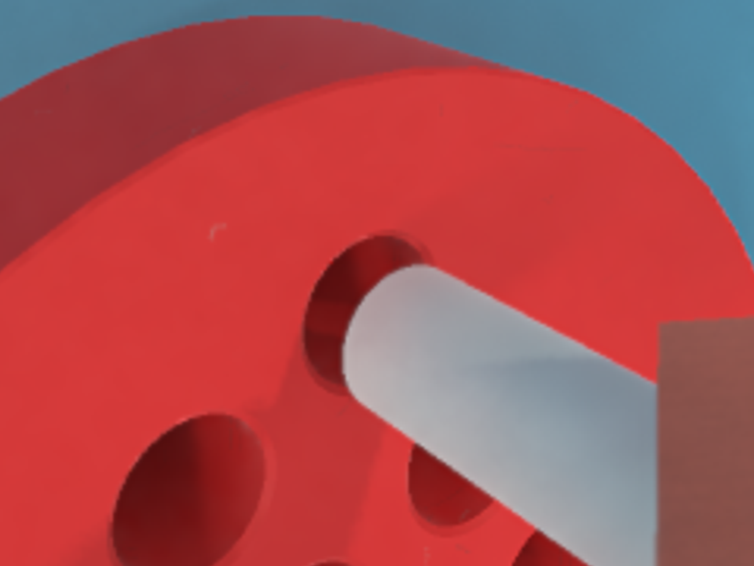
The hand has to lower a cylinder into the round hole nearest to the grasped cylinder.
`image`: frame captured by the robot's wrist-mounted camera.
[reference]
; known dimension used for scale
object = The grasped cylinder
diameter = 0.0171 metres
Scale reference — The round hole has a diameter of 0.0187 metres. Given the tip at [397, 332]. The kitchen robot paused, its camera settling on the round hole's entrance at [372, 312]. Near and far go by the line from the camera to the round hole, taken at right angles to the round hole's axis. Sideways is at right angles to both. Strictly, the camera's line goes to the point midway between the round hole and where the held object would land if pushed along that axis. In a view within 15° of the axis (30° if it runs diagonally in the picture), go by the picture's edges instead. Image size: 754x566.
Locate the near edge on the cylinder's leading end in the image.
[360, 310]
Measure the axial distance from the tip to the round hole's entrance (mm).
8.5
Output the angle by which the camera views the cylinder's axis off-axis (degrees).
38
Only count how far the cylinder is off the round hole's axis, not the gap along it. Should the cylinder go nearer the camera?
No
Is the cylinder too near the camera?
Yes
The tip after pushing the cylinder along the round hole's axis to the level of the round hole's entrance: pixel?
[362, 311]
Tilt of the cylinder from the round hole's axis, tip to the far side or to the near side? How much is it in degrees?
0°
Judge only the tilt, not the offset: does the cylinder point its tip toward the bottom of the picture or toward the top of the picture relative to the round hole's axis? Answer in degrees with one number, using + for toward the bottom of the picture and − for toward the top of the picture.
0
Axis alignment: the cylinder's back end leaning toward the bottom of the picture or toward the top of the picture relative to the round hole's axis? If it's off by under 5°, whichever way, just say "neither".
neither
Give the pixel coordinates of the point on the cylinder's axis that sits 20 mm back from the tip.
[489, 389]
